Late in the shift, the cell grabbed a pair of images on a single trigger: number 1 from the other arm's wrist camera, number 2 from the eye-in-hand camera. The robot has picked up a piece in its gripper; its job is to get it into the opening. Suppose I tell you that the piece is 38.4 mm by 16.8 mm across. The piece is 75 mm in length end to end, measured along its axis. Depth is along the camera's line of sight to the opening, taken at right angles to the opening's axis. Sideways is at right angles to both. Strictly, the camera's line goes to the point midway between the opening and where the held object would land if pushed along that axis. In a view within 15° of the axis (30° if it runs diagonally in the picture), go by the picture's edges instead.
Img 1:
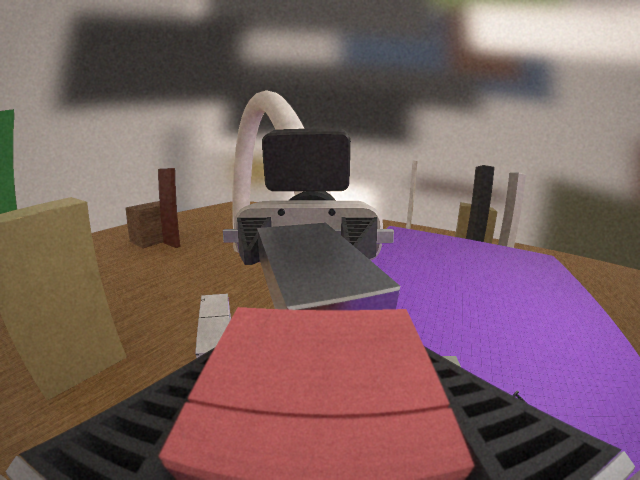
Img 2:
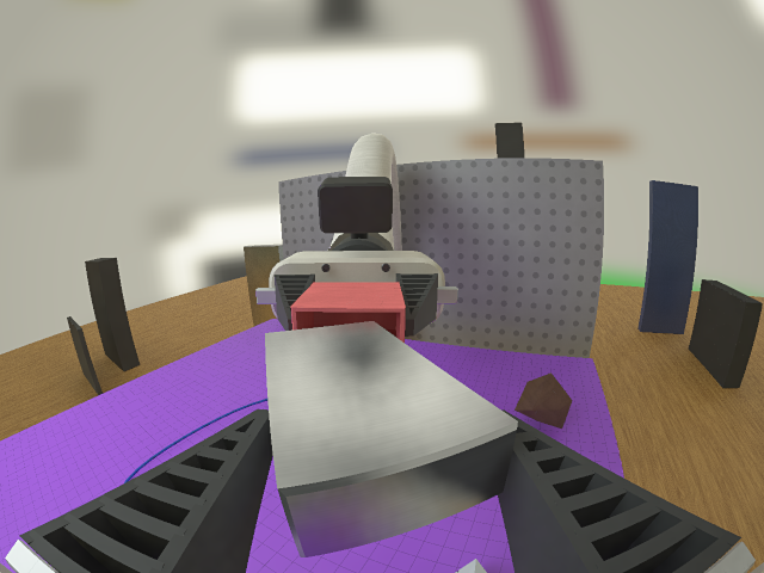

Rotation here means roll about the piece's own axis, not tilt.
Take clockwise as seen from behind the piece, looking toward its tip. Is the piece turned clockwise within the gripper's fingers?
no
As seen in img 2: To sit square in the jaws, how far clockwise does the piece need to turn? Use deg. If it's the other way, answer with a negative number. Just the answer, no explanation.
2
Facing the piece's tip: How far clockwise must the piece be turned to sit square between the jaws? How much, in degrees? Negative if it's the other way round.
-2
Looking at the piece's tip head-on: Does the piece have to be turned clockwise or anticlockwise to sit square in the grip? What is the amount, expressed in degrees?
2° anticlockwise
